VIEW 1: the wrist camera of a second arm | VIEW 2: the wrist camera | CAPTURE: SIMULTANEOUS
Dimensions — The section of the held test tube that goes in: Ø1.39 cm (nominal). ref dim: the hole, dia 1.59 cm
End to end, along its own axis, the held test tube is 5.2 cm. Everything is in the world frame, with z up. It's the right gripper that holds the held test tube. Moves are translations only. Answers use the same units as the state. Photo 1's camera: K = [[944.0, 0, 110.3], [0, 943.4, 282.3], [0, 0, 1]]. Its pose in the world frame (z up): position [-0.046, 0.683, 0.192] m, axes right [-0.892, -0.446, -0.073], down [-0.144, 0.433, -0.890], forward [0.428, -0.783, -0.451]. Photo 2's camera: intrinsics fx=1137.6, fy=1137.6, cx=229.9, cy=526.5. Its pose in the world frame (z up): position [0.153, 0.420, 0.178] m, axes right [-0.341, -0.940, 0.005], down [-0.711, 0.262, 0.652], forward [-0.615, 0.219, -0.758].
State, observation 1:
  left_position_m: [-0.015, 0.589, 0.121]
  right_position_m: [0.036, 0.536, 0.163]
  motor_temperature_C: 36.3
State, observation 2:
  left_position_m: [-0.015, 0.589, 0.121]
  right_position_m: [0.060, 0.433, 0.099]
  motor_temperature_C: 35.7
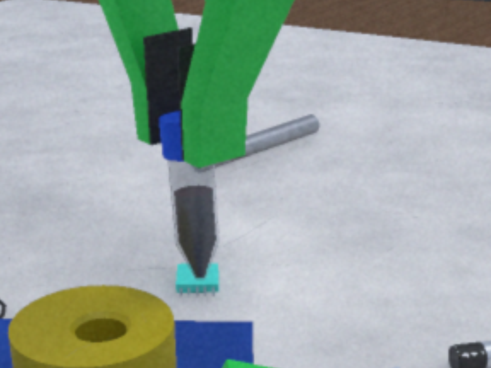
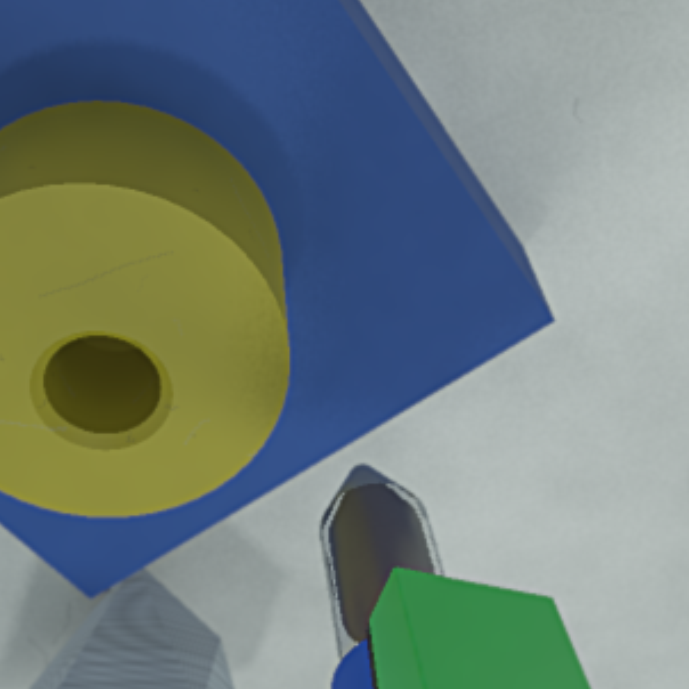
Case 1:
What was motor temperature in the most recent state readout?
35.7 C
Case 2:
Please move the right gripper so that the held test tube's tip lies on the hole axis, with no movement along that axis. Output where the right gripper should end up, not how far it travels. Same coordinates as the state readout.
[0.081, 0.463, 0.099]
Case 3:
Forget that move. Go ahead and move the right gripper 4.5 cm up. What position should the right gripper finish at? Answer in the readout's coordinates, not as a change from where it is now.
[0.060, 0.433, 0.144]
